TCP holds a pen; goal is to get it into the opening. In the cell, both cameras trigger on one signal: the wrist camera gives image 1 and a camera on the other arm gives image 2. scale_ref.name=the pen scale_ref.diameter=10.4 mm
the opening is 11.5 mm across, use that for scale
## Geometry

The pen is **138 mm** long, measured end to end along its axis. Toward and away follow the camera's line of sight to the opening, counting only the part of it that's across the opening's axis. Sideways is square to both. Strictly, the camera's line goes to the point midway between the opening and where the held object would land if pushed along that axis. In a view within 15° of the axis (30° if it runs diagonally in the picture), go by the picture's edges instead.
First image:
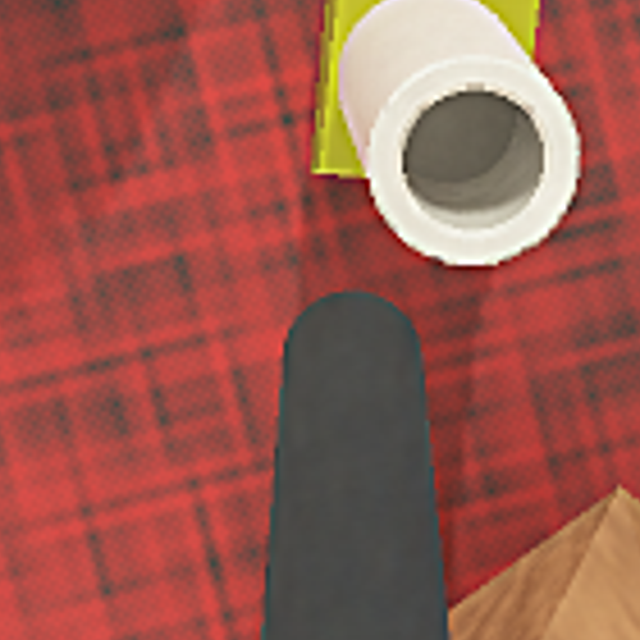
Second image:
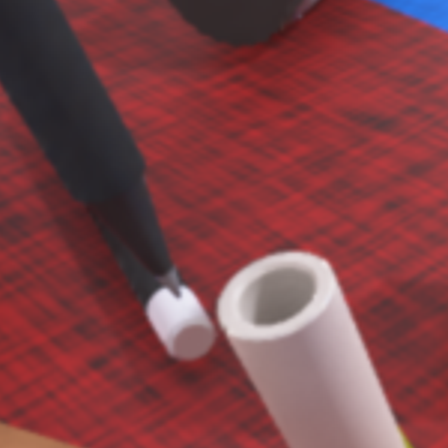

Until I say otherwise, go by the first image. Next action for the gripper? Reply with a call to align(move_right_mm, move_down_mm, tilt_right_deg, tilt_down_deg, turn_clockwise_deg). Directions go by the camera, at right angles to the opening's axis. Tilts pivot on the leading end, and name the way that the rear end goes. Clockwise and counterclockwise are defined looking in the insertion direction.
align(10.0, -10.8, 4, 0, 0)
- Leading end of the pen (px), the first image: (351, 296)
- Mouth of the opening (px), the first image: (474, 161)
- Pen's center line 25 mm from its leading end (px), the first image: (352, 374)
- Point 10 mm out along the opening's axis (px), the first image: (487, 186)
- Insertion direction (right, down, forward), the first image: [-0.10, -0.25, 0.96]
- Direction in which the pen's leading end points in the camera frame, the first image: [-0.04, -0.26, 0.97]
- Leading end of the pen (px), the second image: (179, 297)
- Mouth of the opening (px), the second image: (274, 293)
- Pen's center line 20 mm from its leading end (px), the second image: (109, 179)
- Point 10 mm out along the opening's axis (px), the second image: (247, 237)
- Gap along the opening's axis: 0 mm
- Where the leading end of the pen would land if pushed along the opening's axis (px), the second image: (180, 298)
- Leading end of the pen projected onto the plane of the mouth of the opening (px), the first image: (351, 295)
